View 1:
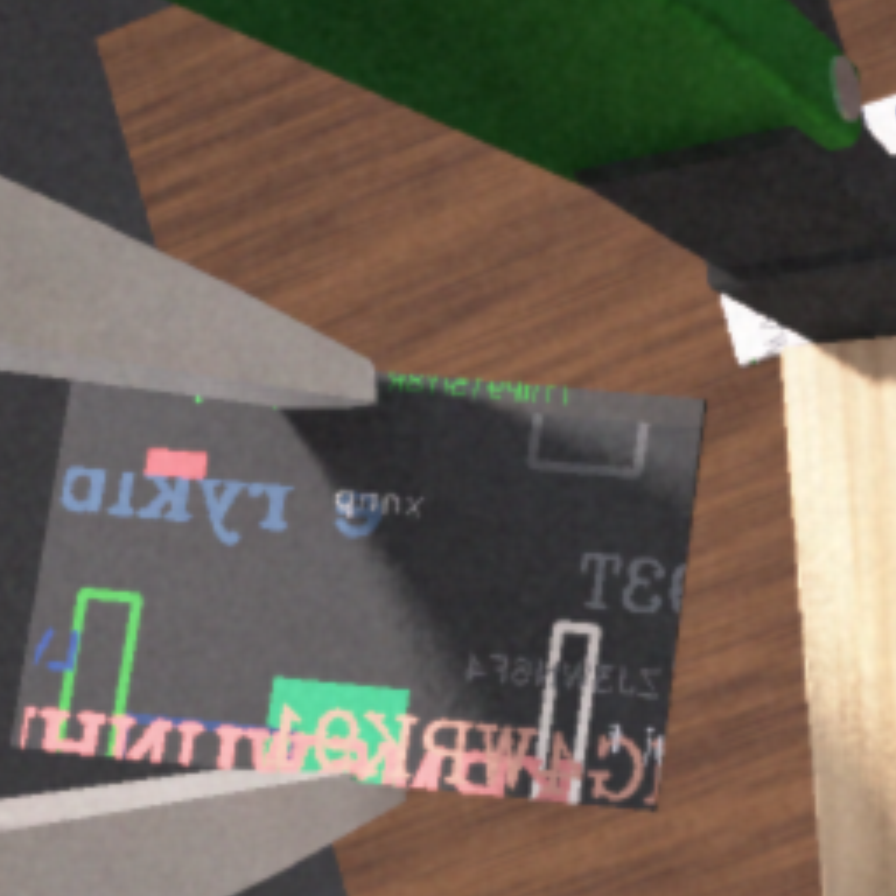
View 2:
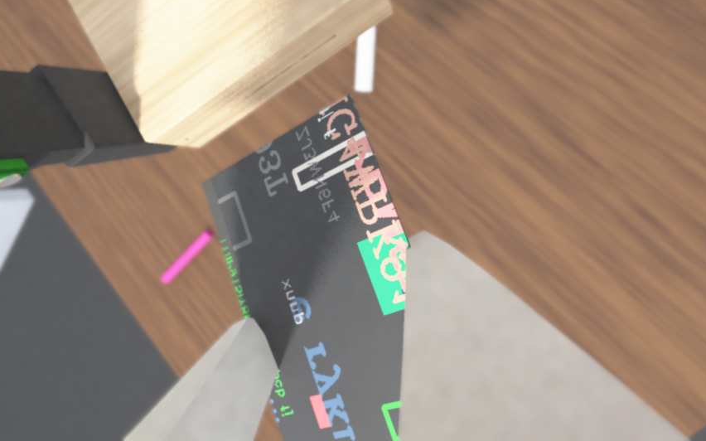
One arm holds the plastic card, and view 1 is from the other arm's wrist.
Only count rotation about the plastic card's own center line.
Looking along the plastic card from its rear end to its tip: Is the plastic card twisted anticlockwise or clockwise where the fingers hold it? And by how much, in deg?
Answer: 13 degrees anticlockwise
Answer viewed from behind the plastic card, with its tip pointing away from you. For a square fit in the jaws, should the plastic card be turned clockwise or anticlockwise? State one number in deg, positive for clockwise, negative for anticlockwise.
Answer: 13
